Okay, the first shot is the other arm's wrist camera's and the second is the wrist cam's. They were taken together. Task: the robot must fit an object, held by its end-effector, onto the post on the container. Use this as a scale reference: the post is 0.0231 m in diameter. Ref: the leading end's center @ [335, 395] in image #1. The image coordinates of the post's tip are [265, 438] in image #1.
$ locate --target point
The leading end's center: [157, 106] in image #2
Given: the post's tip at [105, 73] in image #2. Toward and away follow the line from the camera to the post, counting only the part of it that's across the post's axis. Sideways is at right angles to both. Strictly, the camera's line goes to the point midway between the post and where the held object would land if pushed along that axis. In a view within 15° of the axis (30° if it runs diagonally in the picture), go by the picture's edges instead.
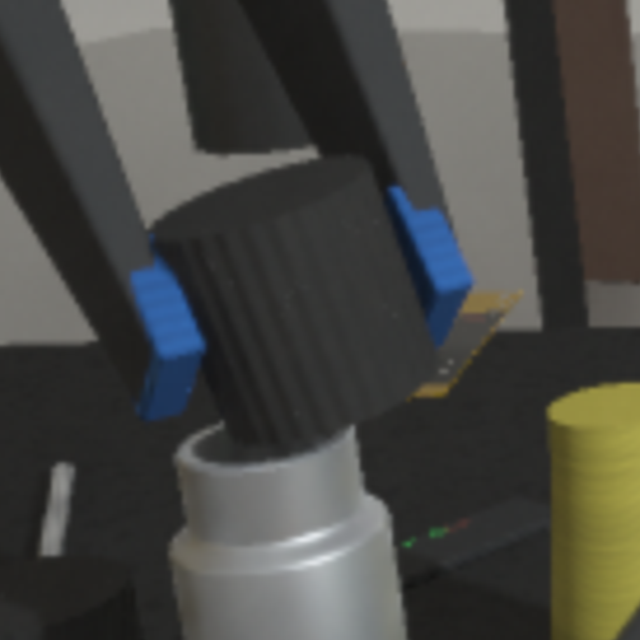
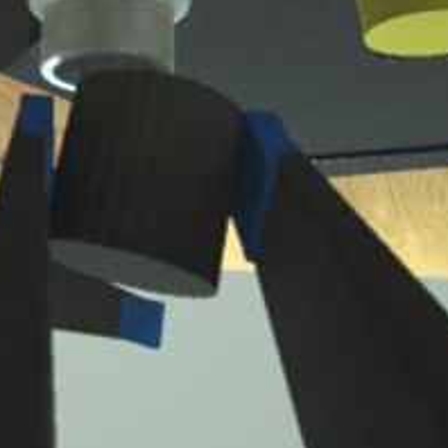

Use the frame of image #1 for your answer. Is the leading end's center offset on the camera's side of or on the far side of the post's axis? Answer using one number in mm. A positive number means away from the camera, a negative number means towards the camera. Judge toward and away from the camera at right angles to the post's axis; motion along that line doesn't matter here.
+0.6
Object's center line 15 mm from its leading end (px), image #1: [297, 295]
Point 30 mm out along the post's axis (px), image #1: [230, 223]
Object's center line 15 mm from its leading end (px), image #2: [140, 186]
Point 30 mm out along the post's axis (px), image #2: [100, 247]
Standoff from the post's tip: 4.3 mm
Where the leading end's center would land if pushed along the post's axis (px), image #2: [157, 82]
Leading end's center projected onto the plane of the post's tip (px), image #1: [339, 424]

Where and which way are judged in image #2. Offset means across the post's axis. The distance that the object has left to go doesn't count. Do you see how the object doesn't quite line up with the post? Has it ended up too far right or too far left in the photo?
It's ended up too far right.

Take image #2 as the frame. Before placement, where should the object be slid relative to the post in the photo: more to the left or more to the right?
It should be slid more to the left.
